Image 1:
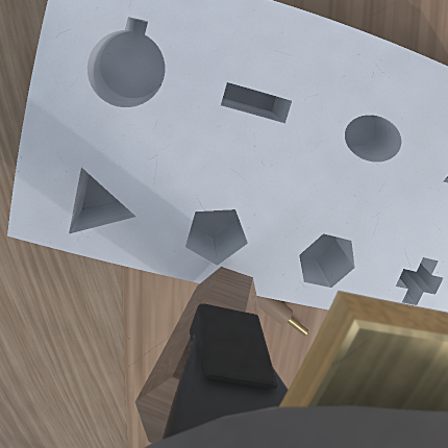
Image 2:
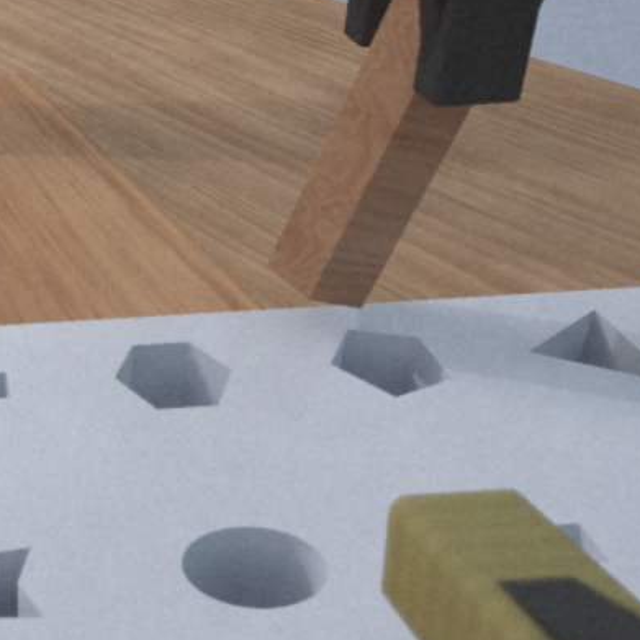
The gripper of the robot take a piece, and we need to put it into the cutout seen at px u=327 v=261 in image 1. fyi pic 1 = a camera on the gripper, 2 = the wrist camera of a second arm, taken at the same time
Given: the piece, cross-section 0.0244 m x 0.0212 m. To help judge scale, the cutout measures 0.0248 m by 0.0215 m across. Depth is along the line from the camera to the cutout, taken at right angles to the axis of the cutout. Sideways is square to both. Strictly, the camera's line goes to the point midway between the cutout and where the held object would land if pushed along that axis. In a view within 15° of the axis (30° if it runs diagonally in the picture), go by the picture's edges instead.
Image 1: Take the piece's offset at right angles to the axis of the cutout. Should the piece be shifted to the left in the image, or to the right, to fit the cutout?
It should be shifted to the right.
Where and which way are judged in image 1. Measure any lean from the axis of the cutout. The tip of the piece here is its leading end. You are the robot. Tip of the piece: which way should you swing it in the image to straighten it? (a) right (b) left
b
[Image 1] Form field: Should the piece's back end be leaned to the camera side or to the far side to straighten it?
The back end should be leaned 12° to the far side.
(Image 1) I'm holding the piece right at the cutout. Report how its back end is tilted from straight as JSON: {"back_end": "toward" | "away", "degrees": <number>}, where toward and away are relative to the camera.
{"back_end": "toward", "degrees": 12}
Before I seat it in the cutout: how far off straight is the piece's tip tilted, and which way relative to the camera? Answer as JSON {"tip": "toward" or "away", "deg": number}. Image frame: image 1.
{"tip": "away", "deg": 12}
